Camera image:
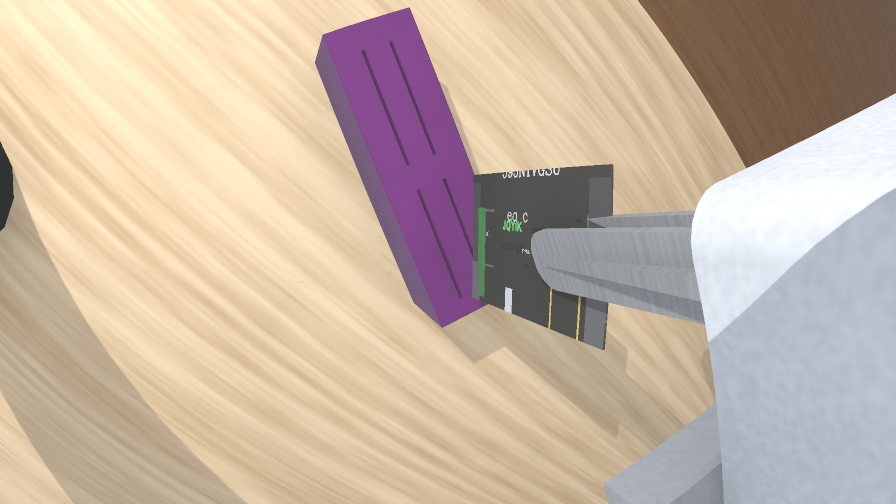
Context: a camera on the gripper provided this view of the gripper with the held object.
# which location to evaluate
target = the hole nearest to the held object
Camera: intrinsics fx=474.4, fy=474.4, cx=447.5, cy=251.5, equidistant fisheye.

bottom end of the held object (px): (473, 236)
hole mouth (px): (465, 234)
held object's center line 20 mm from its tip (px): (496, 240)
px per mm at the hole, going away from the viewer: 2.0
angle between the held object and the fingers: 7°
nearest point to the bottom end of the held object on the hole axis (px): (473, 236)
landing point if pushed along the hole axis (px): (465, 234)
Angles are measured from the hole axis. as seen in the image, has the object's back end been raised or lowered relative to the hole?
it's been raised.
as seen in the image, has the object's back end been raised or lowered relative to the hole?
it's been raised.
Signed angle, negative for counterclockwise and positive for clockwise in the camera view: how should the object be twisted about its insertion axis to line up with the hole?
-23°
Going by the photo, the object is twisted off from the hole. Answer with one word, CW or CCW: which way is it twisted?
CW
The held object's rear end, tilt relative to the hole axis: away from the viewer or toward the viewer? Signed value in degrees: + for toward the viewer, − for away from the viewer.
-4
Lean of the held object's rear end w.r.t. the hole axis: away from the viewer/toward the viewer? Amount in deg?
away, 4°
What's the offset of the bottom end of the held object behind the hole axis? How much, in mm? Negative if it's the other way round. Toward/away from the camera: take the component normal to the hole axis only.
-0.1
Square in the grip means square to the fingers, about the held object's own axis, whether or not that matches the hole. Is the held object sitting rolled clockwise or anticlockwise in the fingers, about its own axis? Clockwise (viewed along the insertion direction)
clockwise
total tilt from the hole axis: 5°
